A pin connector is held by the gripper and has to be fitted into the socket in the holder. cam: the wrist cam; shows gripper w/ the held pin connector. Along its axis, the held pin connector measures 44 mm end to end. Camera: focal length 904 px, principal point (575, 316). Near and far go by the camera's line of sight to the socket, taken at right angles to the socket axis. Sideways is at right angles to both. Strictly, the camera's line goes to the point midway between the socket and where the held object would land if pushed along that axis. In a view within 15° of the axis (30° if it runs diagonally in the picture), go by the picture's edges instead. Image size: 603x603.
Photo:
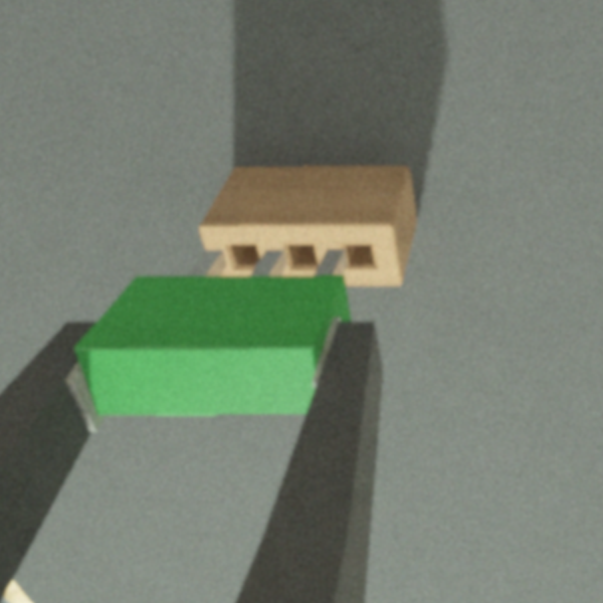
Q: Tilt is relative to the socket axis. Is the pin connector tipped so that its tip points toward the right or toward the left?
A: Its tip points toward the right.
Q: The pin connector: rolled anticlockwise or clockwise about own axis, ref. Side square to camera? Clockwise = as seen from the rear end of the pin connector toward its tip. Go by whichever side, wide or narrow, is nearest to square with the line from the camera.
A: anticlockwise
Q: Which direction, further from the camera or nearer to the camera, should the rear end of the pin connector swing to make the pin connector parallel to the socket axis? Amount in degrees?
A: 7° further
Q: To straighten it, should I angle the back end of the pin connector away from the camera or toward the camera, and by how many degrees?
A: Away from the camera, 7 degrees
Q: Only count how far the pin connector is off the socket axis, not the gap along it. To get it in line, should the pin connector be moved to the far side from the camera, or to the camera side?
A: To the far side from the camera, 3.0 mm.
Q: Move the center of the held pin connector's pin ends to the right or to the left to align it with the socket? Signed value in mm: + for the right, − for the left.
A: 4.5
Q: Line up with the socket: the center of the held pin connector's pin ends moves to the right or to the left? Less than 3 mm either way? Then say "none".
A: right
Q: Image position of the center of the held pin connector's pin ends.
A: (276, 257)
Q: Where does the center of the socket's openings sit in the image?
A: (302, 256)
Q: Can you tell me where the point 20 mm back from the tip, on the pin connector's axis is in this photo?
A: (246, 307)
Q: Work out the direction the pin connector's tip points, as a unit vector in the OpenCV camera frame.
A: [-0.01, -0.51, 0.86]
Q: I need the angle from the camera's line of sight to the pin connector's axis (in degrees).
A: 32
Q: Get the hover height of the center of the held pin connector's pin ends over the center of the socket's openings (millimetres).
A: 7.1
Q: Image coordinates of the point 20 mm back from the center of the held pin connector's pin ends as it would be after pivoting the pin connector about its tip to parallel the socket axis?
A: (248, 320)
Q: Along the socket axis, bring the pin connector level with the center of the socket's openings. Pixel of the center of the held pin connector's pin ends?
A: (285, 237)
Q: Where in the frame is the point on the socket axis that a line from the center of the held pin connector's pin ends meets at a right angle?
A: (294, 276)
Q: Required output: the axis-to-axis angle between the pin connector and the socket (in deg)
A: 8
